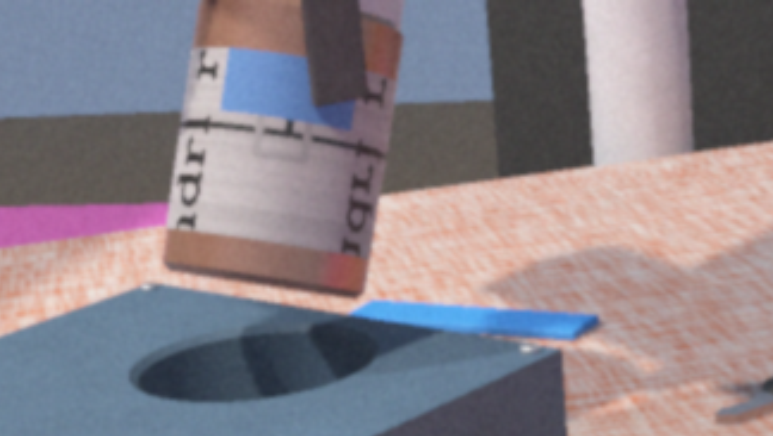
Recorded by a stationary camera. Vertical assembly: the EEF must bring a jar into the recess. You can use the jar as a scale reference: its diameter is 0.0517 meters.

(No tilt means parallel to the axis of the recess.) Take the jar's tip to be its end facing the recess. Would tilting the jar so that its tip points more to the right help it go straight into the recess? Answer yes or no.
yes
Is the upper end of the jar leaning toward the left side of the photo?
No
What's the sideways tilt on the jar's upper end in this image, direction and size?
Right, 15°
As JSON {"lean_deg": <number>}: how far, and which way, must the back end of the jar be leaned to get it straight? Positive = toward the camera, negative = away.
{"lean_deg": 16}
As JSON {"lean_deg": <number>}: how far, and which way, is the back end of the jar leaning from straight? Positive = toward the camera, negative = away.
{"lean_deg": -16}
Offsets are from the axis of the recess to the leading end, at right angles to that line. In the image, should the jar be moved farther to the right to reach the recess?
No
